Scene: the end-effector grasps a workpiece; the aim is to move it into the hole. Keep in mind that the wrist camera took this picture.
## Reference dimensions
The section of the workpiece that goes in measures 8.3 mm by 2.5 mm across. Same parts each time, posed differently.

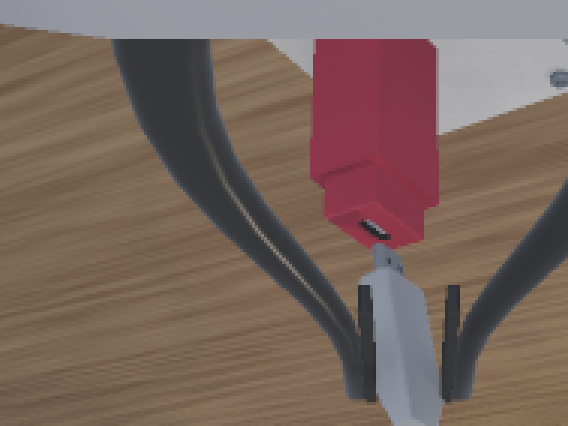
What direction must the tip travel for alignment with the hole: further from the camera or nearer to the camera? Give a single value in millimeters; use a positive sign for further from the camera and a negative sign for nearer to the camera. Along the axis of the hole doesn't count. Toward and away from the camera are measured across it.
-2.9
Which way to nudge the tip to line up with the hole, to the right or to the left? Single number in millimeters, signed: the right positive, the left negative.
-2.1
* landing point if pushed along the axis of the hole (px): [386, 238]

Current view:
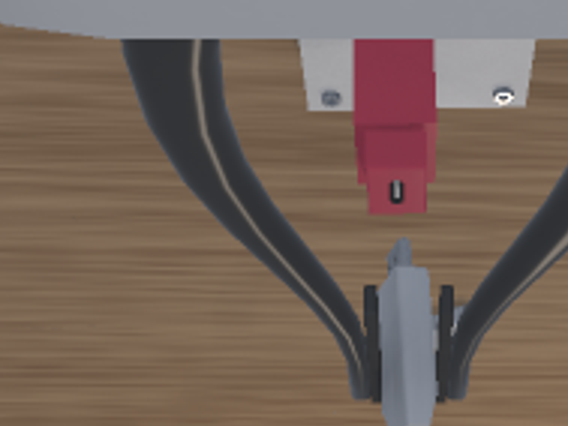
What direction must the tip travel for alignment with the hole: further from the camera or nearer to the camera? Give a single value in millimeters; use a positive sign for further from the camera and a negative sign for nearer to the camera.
0.0
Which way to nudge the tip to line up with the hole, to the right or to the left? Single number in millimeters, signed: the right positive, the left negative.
0.0
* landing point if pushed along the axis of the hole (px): [396, 192]

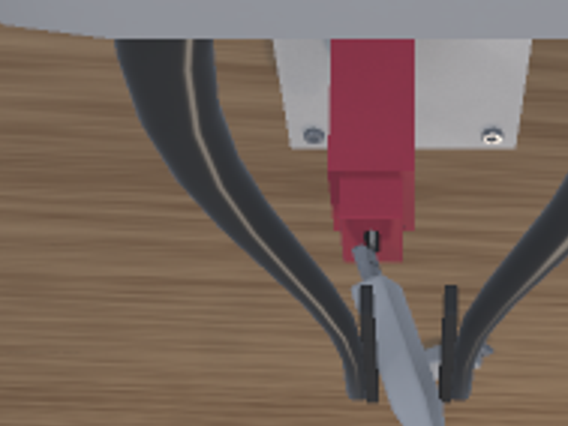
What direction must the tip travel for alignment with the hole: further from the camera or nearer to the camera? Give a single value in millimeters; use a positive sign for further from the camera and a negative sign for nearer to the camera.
-0.6
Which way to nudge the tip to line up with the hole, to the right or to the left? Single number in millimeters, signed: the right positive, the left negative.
1.6
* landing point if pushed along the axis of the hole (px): [363, 243]

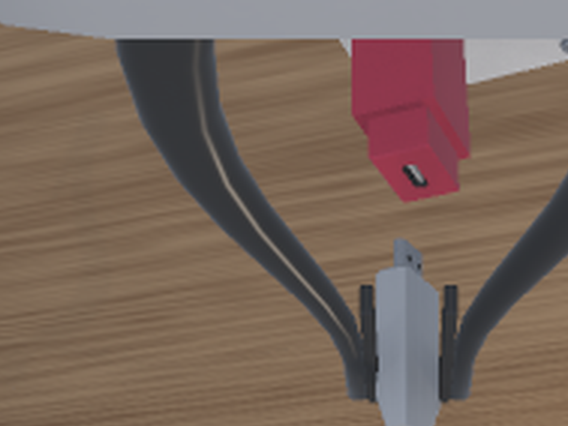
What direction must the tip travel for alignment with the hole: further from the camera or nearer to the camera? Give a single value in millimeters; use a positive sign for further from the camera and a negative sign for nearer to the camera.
-10.2
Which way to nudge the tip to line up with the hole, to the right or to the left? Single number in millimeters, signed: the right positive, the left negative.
1.8
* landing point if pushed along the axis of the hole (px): [406, 205]

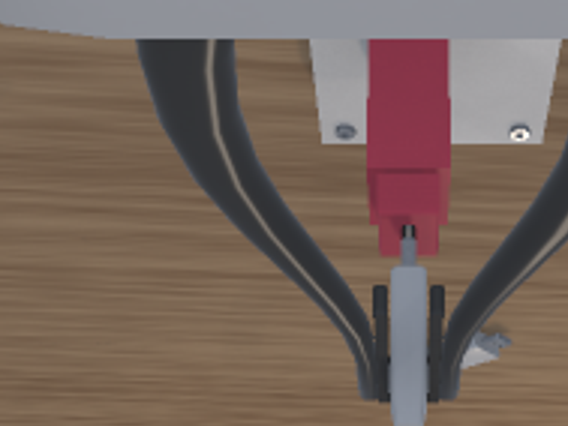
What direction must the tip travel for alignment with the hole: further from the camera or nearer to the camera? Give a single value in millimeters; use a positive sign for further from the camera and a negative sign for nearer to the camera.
0.0
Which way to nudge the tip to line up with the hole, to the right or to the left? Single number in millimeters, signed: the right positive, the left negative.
0.0
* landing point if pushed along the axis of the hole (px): [408, 236]

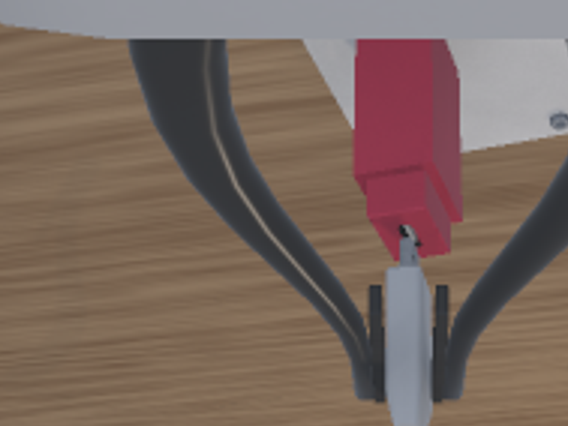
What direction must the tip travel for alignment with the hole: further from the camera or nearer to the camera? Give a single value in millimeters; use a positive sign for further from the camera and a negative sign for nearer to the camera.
0.0
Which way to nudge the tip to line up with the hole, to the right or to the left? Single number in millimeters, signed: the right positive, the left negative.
0.1
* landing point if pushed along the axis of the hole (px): [409, 236]
